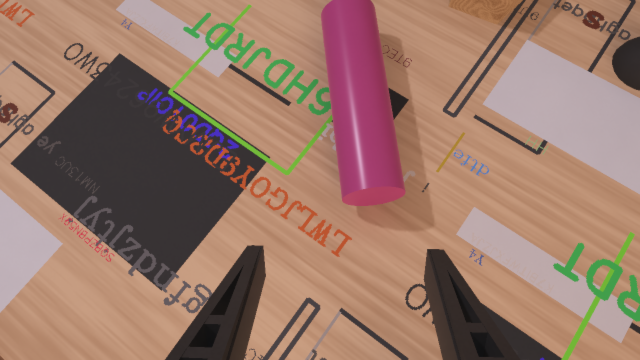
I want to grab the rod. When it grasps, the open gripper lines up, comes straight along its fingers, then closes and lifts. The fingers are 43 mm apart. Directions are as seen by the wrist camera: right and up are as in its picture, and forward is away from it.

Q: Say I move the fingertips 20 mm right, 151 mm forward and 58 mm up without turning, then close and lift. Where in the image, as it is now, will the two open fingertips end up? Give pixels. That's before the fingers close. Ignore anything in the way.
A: (328, 120) and (399, 121)

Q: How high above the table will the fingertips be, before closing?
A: 20 mm

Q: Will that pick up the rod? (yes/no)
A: yes
